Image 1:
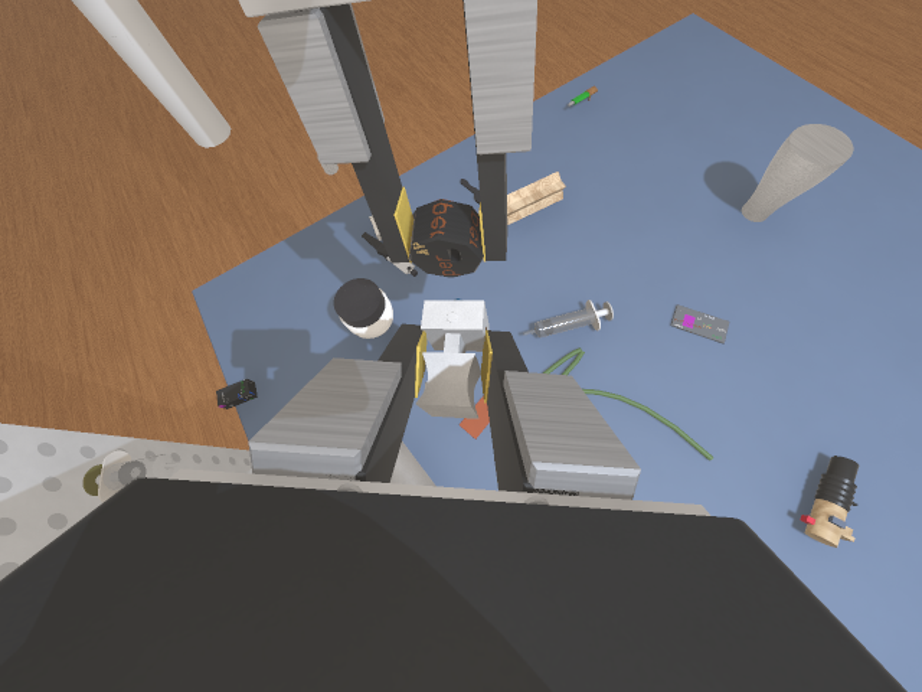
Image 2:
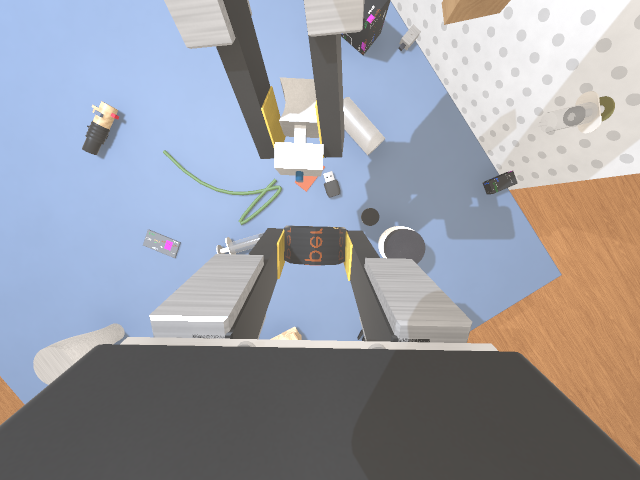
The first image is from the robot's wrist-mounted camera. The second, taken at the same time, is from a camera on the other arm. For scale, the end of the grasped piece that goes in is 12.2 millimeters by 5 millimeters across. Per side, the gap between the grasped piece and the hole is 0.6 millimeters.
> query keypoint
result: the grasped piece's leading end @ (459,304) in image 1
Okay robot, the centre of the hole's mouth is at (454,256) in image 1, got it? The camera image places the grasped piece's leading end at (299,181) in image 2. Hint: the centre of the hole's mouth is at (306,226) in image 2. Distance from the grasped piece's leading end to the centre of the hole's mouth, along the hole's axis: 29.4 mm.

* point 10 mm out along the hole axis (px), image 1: (453,272)
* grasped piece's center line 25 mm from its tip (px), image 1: (455,349)
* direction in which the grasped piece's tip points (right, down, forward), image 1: [0.08, -0.93, 0.35]
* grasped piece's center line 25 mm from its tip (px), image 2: (300,142)
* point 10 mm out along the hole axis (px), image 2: (306,211)
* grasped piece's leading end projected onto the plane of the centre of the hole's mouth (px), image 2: (298,225)
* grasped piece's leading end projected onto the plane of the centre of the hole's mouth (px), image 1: (463,254)

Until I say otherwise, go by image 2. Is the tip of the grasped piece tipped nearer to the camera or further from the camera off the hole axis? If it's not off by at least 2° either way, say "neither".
further

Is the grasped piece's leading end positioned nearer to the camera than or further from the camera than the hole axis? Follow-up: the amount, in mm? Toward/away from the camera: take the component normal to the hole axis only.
nearer, 1.7 mm

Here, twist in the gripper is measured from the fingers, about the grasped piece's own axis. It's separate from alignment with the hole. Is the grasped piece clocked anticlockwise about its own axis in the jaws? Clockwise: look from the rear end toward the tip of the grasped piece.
yes

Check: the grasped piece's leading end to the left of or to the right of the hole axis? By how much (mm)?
left, 5.4 mm

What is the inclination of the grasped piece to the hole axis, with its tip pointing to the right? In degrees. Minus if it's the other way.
-0.2
